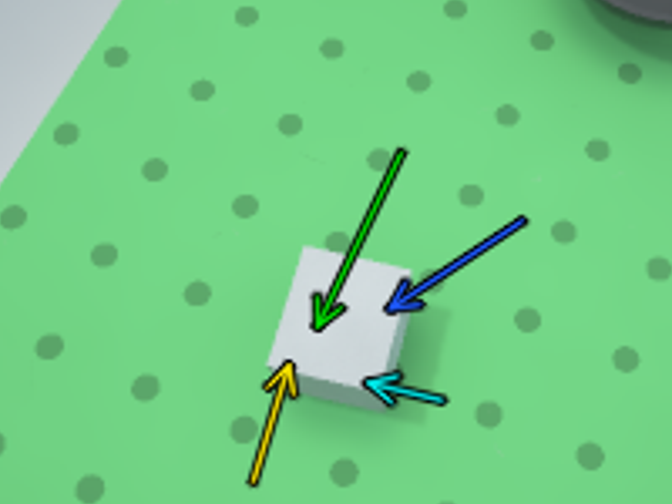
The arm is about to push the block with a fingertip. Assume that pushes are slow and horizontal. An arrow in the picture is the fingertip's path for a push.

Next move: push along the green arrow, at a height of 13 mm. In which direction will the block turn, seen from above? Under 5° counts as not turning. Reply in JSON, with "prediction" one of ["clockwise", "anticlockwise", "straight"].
{"prediction": "anticlockwise"}
